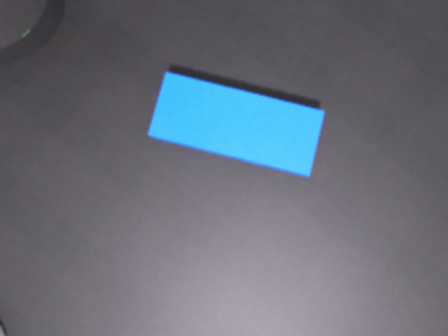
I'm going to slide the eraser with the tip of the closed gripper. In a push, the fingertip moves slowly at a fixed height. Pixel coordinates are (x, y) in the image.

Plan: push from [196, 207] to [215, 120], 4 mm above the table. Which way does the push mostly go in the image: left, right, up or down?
up

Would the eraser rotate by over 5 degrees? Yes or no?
Yes
